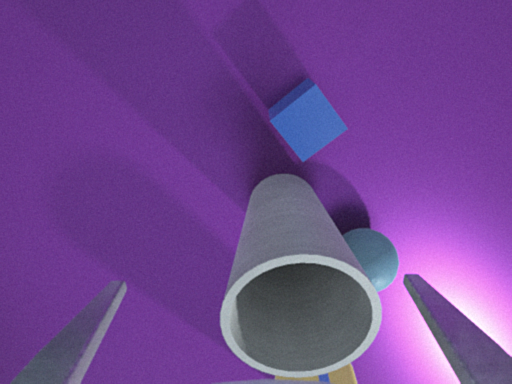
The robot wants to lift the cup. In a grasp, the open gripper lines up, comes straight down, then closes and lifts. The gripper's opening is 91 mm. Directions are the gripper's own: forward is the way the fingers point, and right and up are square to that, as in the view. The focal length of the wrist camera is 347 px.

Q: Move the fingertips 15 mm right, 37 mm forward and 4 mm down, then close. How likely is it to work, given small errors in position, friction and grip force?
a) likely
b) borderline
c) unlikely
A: c

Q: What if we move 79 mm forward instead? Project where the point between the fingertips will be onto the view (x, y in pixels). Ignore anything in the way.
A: [261, 186]

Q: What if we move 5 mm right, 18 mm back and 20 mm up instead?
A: [284, 265]

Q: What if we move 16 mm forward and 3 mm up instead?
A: [262, 246]

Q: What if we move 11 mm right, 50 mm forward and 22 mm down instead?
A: [286, 250]
